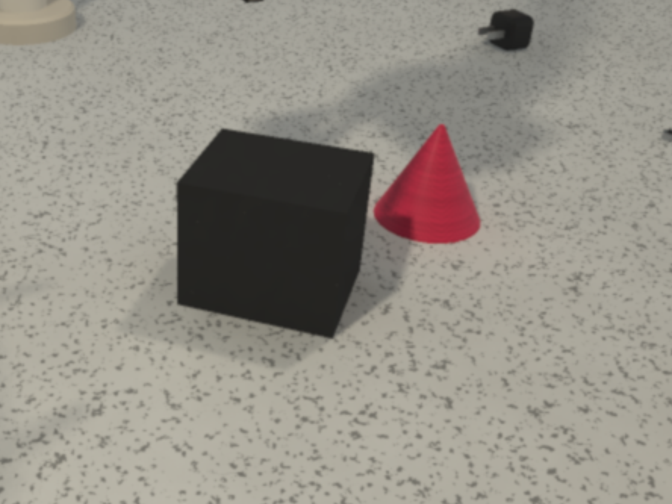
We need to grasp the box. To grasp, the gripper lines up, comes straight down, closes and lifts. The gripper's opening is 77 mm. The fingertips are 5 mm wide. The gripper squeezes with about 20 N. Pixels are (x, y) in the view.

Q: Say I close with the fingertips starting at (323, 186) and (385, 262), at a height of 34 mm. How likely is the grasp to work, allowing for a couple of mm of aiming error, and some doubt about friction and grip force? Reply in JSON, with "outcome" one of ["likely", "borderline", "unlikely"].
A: {"outcome": "unlikely"}
